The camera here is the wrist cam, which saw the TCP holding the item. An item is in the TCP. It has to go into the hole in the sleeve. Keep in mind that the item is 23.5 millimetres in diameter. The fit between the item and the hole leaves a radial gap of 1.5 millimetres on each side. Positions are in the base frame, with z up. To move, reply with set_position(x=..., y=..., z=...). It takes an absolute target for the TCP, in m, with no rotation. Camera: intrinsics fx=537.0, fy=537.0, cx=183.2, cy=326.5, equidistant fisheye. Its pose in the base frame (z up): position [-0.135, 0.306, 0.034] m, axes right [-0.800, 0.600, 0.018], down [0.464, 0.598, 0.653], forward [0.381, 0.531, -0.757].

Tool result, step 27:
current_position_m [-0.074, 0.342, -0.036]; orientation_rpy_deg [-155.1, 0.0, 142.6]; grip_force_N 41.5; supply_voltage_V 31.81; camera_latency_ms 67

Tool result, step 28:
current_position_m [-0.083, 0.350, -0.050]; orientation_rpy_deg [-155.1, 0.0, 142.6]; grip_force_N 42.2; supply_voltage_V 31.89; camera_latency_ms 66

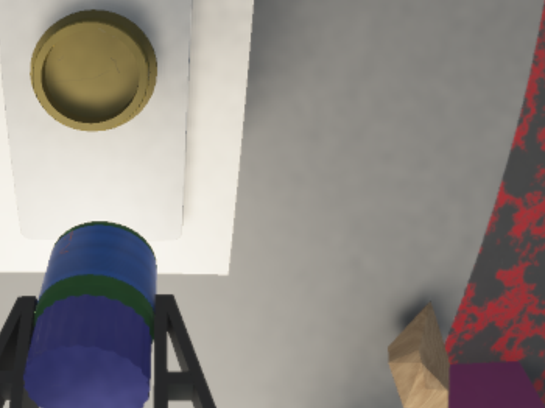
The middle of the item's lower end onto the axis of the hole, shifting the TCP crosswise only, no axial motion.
set_position(x=-0.096, y=0.322, z=-0.050)

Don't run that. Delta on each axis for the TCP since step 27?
[-0.009, 0.008, -0.014]

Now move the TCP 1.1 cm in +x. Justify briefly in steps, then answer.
Now at [-0.083, 0.350, -0.050]
Move by [0.011, 0.000, 0.000]
x: -0.083 + 0.011 = -0.072
y: 0.350 + 0.000 = 0.350
z: -0.050 + 0.000 = -0.050
Answer: set_position(x=-0.072, y=0.350, z=-0.050)
